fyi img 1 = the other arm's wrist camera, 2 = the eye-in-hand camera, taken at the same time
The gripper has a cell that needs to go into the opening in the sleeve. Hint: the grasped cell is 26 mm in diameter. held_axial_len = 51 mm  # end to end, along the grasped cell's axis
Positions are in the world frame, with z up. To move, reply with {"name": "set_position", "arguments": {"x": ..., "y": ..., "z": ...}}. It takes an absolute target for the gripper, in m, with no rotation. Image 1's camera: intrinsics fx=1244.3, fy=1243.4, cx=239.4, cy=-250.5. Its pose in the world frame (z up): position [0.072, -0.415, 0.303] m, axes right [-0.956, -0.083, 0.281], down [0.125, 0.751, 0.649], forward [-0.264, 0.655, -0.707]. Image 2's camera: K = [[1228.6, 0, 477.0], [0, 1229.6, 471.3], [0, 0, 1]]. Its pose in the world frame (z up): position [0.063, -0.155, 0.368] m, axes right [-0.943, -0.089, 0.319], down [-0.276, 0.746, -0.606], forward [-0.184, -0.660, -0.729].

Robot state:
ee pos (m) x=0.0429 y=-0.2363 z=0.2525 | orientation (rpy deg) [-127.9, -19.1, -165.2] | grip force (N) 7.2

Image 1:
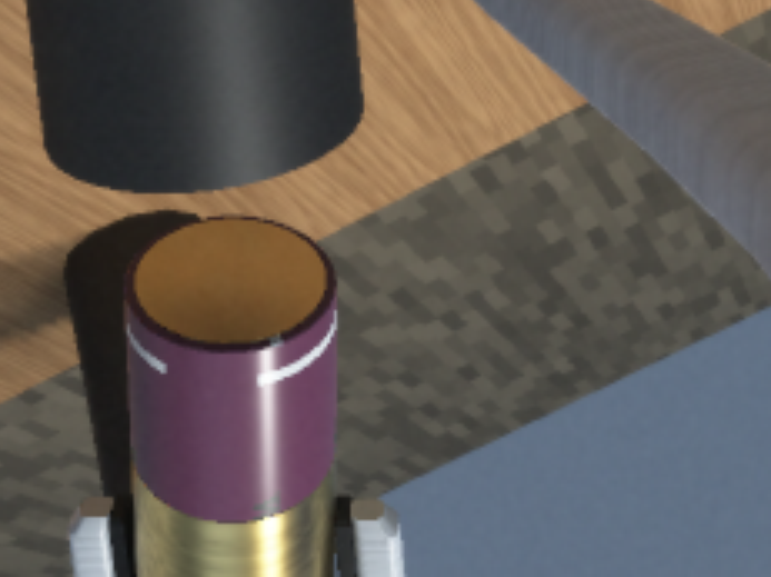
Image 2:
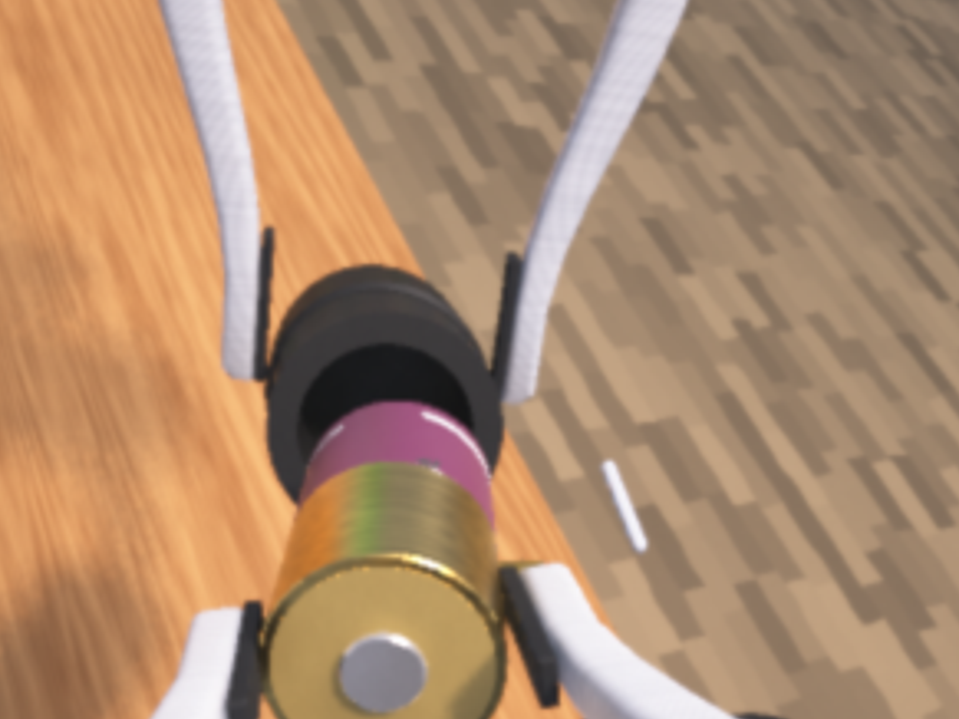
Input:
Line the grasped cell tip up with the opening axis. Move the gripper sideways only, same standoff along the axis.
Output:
{"name": "set_position", "arguments": {"x": 0.0445, "y": -0.2379, "z": 0.2548}}
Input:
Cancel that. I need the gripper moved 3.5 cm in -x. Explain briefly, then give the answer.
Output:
Now at x=0.0429 y=-0.2363 z=0.2525
Move by x=-0.0350 y=0.0000 z=0.0000
x: 0.0429 - 0.0350 = 0.0079
y: -0.2363 + 0.0000 = -0.2363
z: 0.2525 + 0.0000 = 0.2525
Final answer: {"name": "set_position", "arguments": {"x": 0.0079, "y": -0.2363, "z": 0.2525}}
